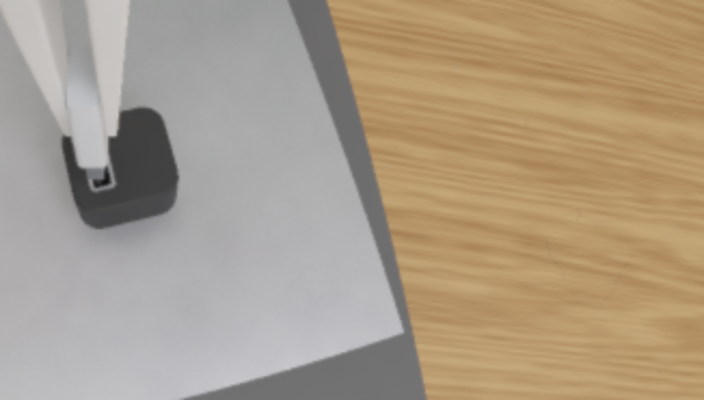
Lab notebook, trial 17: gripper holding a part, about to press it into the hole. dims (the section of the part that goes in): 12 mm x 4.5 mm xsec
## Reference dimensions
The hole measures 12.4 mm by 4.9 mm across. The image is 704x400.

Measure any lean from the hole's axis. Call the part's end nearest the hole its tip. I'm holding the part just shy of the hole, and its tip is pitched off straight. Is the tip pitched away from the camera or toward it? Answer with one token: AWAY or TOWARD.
TOWARD
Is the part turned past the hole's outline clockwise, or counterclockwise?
clockwise
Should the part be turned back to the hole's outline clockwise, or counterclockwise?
counterclockwise
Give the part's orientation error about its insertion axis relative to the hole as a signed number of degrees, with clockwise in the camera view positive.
14°
